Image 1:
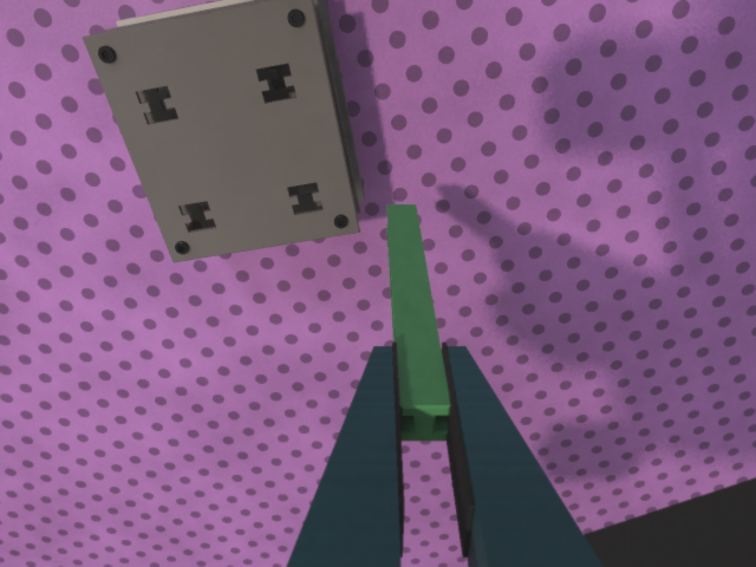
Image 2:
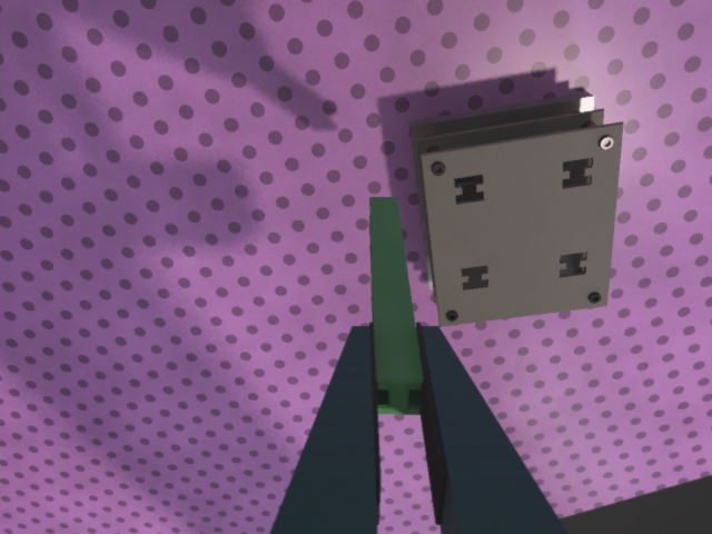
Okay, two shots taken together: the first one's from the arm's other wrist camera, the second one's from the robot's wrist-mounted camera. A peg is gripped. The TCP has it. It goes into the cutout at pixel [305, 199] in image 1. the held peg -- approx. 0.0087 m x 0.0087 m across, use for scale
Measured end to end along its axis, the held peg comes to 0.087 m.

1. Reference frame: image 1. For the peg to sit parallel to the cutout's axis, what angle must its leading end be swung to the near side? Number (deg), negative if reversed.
-1
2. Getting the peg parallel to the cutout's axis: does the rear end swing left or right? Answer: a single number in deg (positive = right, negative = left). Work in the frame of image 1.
0
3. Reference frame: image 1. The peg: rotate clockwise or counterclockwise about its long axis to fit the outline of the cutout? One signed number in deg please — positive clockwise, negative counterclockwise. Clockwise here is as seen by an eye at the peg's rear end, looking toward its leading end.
-10
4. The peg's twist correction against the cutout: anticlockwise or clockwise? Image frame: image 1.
The twist correction is anticlockwise.
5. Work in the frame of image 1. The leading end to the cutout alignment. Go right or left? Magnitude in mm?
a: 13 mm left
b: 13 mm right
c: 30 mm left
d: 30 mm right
c
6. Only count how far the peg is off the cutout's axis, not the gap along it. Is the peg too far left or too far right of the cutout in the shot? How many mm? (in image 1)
Right, 30 mm
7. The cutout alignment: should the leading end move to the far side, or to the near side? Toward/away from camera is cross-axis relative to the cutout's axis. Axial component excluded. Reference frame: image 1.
far side
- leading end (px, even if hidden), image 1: (401, 217)
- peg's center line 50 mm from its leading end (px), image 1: (411, 307)
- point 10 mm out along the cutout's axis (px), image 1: (302, 211)
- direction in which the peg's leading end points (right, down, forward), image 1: [-0.01, -0.53, 0.85]
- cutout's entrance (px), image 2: (469, 189)
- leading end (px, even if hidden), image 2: (382, 209)
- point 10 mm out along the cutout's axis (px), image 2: (474, 201)
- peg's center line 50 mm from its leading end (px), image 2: (389, 291)
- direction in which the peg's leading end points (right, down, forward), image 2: [0.01, -0.51, 0.86]
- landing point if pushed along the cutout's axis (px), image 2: (381, 190)
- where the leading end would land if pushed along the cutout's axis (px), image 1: (398, 197)
